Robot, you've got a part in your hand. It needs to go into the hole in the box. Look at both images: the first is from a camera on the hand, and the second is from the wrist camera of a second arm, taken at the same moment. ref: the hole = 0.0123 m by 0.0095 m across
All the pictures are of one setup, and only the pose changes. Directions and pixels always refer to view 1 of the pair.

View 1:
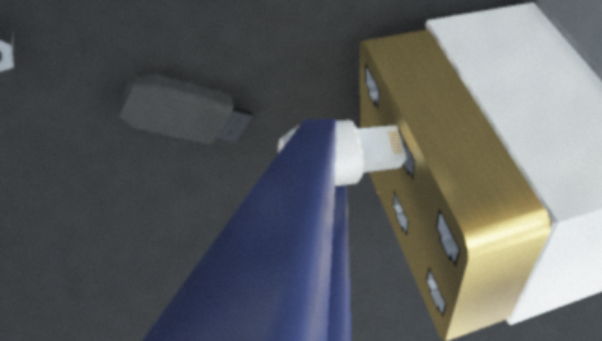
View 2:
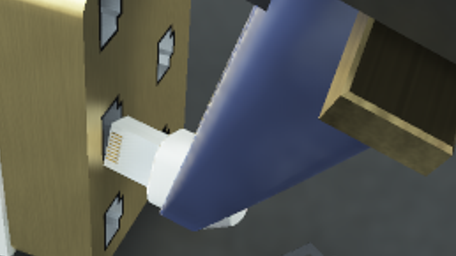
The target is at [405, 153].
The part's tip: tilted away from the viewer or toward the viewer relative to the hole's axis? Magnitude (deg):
8° away
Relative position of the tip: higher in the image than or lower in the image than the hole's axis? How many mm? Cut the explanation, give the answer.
3 mm higher
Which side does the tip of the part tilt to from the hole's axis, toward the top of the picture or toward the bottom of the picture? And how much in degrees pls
7° down
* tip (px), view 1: [398, 146]

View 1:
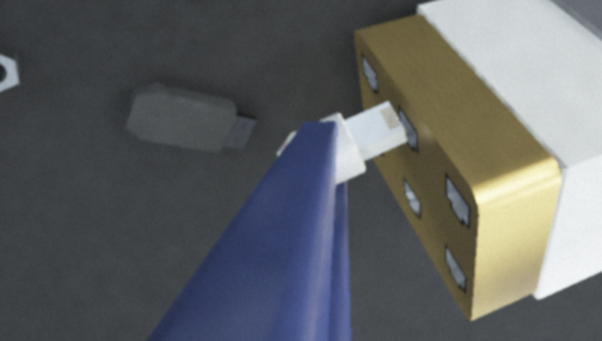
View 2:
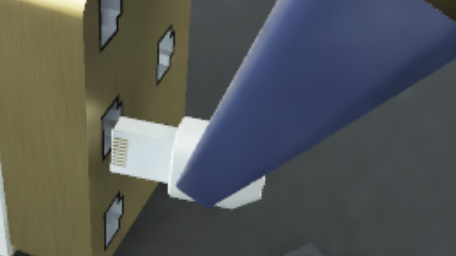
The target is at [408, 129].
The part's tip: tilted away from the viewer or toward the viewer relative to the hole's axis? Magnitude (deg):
7° toward
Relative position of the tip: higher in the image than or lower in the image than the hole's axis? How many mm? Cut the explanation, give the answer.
3 mm higher
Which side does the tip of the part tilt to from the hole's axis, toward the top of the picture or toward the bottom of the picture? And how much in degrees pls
6° up
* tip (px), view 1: [397, 121]

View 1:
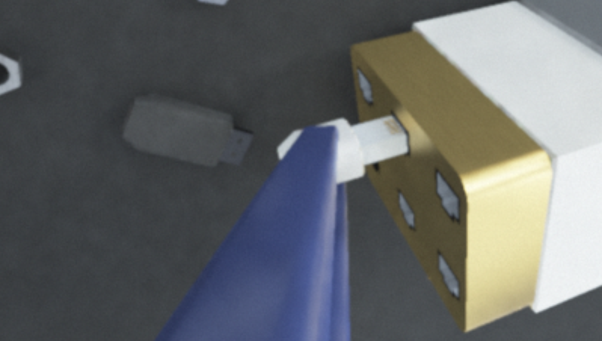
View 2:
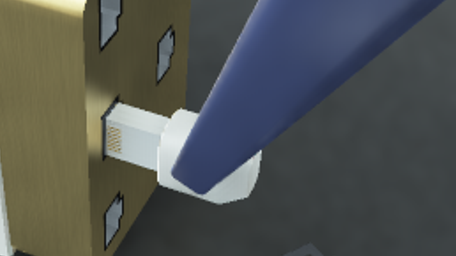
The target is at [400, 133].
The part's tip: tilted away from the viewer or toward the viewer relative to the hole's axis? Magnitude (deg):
0°
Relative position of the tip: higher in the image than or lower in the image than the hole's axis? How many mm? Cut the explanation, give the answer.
0 mm
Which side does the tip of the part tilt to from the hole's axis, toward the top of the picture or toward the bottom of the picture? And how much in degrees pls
0°
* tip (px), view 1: [399, 133]

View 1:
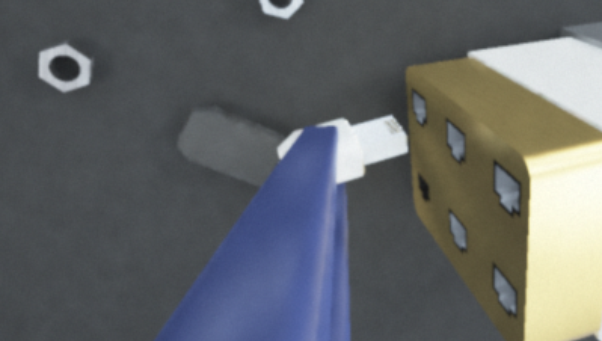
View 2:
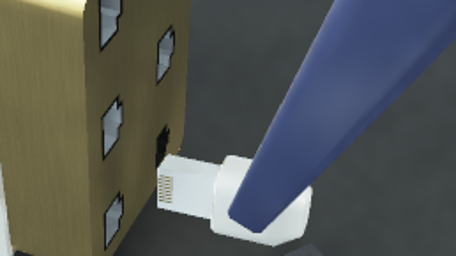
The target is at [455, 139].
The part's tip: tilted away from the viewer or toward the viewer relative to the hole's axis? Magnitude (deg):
1° away
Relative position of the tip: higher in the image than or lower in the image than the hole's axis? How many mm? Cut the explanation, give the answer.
5 mm higher
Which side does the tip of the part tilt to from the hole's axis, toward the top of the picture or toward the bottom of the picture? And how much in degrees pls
5° up
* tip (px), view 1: [399, 133]
